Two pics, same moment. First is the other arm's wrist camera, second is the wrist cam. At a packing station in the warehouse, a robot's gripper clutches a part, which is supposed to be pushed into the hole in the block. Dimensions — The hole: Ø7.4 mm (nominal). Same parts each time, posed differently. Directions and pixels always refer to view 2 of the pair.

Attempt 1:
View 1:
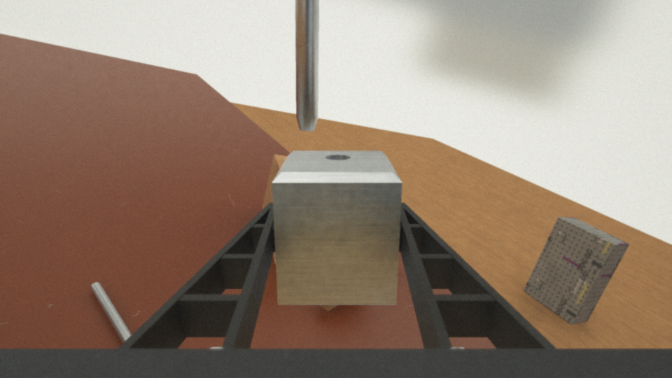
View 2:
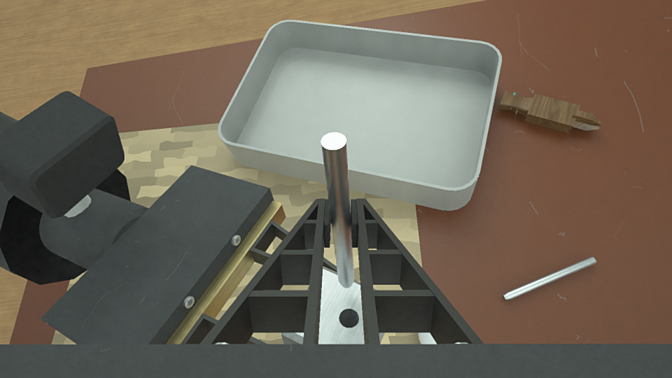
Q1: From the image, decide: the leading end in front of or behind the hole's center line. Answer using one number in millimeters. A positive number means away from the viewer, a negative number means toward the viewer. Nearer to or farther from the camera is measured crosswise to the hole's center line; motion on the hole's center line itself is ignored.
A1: +9.6
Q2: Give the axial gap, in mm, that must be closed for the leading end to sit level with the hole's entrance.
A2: 8.6 mm

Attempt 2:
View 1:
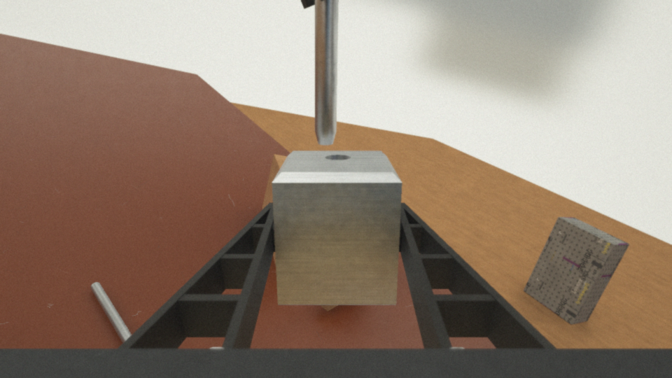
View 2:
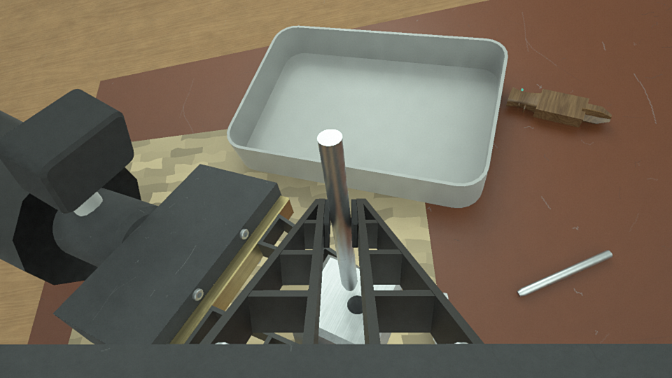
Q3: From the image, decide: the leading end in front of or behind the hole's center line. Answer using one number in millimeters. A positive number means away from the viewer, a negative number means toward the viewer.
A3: +5.0
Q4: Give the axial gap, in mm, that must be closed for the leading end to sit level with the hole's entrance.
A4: 4.8 mm

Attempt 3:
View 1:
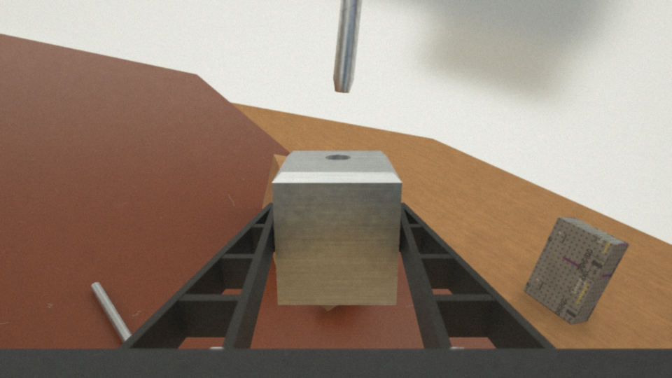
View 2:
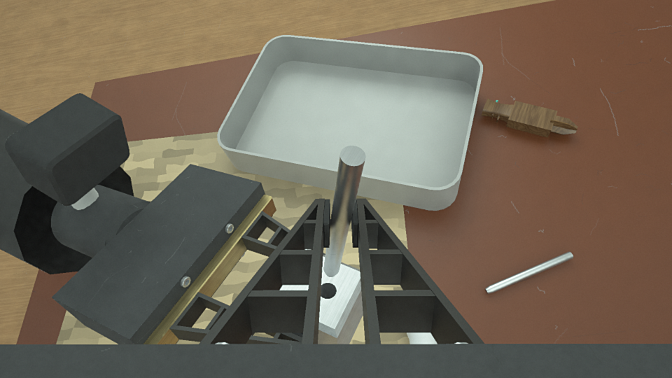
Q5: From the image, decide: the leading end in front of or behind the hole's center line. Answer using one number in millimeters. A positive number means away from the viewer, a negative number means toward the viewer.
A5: -2.2
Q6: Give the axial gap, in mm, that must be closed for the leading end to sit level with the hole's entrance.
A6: 18.0 mm

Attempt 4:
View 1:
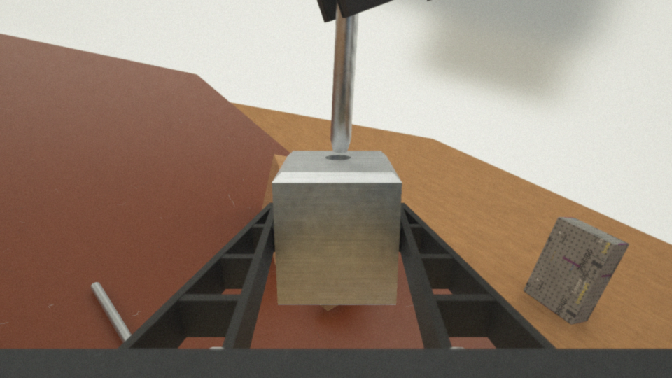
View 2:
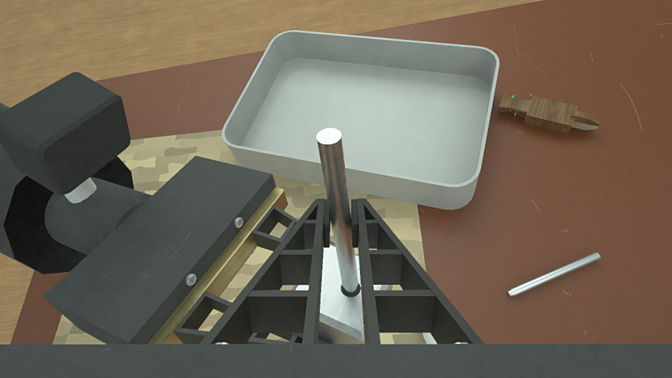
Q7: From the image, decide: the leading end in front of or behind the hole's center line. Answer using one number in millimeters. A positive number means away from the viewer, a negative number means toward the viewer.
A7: -0.7
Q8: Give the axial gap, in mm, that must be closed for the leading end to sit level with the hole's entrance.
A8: 1.8 mm

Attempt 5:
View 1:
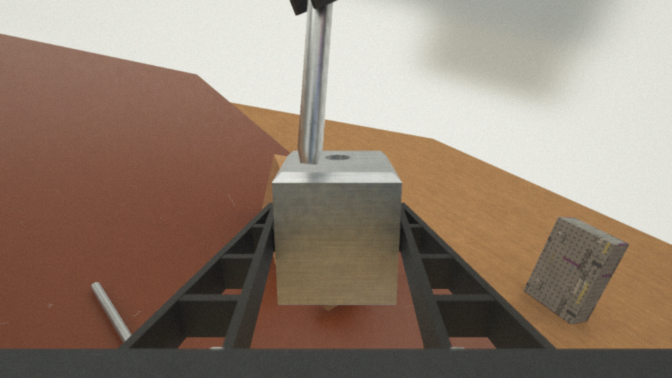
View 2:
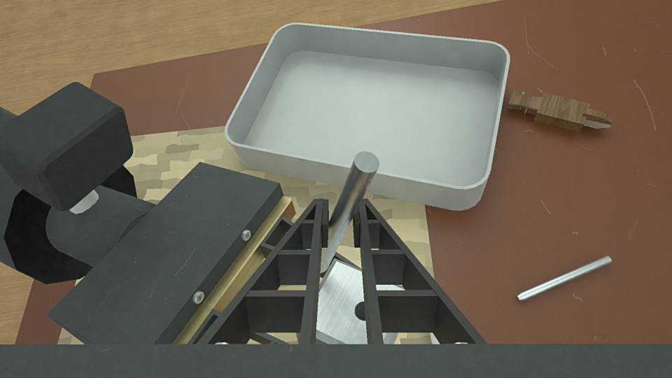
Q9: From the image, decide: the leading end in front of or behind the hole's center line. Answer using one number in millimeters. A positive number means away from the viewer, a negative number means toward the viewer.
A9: +15.6
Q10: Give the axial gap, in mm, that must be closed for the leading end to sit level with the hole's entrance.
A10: 2.9 mm

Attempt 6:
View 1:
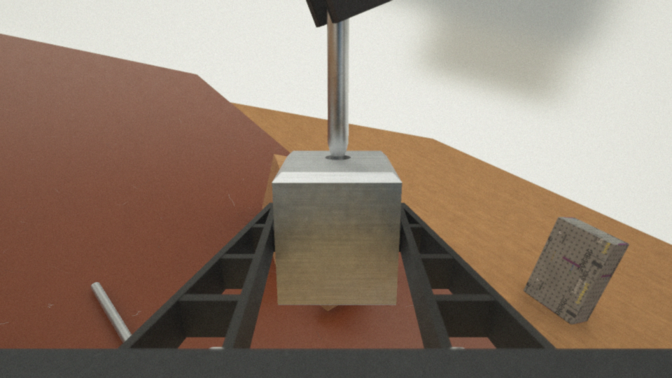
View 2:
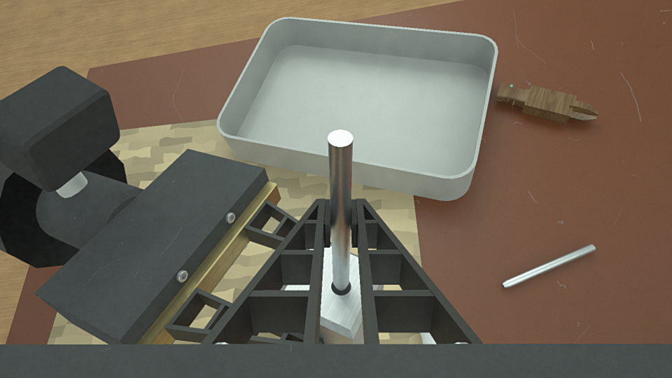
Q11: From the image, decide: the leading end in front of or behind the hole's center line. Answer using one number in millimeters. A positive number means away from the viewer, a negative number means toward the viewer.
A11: 0.0
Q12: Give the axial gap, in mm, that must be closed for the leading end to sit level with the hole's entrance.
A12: 0.7 mm
